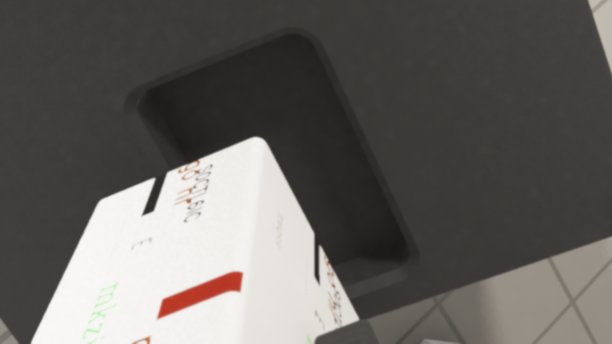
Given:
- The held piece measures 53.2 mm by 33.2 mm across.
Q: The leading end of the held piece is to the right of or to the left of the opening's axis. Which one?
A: left
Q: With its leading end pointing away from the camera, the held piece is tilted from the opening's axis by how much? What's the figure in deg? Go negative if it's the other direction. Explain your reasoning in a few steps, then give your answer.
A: Leading end at (243, 281)
10 mm back along its center line: (238, 314)
If it were straight, that would be at (235, 315)
The difference has a component of 1.4 px nearer to the camera
At about 4.51 px/mm, that's 1.4 / 4.51 = 0.3 mm
Its tail end leans asin(0.3 / 10) = 2° that way, so its leading end points further from the camera
Answer: 2
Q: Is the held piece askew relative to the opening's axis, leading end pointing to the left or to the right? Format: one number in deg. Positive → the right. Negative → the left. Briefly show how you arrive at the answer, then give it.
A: Leading end at (243, 281)
10 mm back along its center line: (238, 314)
If it were straight, that would be at (235, 315)
The difference has a component of 3.0 px to the right
At about 5.63 px/mm, that's 3.0 / 5.63 = 0.5 mm
Its tail end leans asin(0.5 / 10) = 3° that way, so its leading end points to the left
Answer: -3
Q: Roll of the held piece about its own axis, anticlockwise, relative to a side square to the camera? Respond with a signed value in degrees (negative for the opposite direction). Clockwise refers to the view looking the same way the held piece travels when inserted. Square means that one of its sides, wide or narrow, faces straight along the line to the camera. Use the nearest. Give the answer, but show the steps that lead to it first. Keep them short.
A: Across its leading end, its midline runs from (167, 311) to (320, 250)
Square to the camera, that would run from (157, 272) to (326, 289)
So it's rolled about 32° anticlockwise
Answer: 32
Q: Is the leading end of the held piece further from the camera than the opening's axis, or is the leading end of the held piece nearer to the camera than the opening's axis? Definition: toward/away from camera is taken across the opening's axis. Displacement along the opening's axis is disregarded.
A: further
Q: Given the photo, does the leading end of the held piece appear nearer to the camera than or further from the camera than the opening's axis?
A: further
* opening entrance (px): (278, 188)
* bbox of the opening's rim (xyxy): [125, 30, 416, 323]
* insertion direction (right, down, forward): [-0.01, -0.39, 0.92]
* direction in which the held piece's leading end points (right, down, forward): [-0.07, -0.38, 0.92]
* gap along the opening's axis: 16.8 mm
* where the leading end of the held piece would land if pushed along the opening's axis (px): (254, 232)
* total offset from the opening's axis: 11.8 mm
